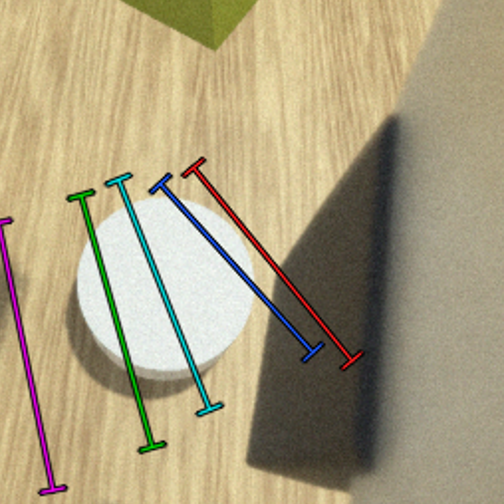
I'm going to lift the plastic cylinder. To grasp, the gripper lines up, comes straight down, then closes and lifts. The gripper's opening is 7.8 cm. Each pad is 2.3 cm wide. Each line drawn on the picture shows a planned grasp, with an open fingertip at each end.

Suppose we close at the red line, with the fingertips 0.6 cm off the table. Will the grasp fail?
Yes
